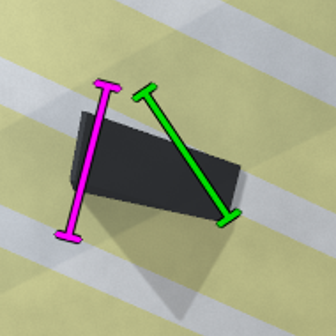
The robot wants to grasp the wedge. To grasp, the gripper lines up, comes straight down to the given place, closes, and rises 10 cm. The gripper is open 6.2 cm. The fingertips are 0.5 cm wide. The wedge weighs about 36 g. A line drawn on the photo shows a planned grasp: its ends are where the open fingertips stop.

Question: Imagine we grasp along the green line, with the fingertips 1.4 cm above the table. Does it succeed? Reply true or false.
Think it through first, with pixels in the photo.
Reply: Open fingertips: [144, 92] and [228, 218]
Way in: clear.
The fingers overlap it by 0.7 cm from their tips.
They meet a corner or a slope.
That's too steep for friction to hold.
Answer: false
